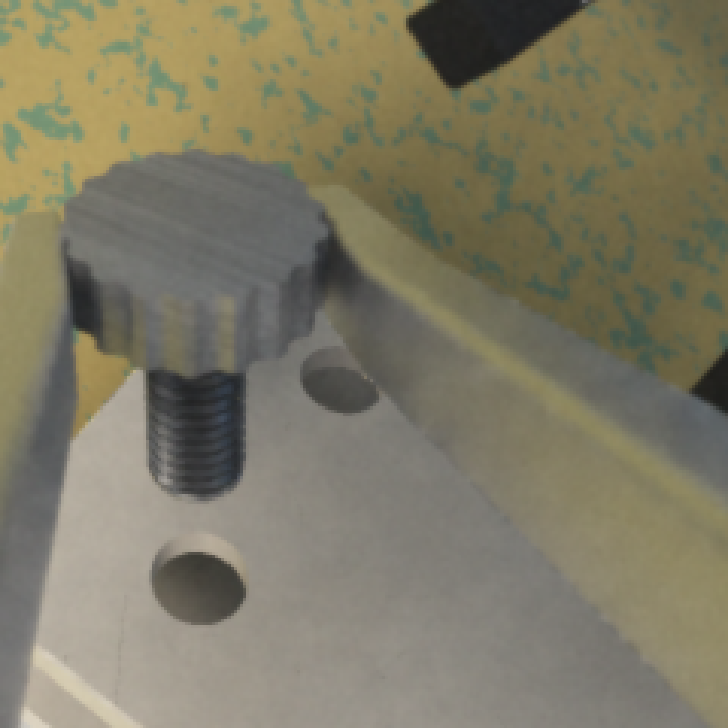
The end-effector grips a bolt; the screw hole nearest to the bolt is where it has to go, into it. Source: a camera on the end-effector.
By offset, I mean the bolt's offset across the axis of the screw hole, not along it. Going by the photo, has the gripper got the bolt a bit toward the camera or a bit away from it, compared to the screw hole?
A bit away from the camera, 4.1 mm.

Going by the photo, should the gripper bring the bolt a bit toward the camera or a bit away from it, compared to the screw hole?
A bit toward the camera, 4.1 mm.

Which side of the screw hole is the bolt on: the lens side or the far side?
the far side

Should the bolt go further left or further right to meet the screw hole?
right

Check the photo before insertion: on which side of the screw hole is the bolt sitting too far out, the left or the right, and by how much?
The left, 0.7 mm

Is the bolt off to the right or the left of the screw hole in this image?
The left

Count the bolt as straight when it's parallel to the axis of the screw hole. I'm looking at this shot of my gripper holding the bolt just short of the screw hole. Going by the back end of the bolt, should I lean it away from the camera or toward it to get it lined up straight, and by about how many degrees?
Toward the camera, 9°

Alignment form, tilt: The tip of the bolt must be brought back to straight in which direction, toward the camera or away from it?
The tip must be brought back 9° away from the camera.

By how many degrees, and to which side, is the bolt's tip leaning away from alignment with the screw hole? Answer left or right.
2 degrees, right

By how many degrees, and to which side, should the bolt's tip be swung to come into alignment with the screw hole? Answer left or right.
2 degrees, left

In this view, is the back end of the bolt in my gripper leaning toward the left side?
Yes
